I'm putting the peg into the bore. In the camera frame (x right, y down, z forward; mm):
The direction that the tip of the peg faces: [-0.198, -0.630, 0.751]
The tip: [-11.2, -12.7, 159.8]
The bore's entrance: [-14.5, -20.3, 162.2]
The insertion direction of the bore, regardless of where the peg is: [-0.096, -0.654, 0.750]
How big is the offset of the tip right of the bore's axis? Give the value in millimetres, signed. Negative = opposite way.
2.7
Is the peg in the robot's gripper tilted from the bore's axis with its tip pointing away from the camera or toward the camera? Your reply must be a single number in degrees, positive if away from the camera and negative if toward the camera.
1
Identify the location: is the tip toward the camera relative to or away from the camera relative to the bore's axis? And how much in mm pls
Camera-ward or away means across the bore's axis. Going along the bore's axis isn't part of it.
away, 4.1 mm
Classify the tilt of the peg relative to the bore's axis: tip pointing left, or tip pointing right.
left
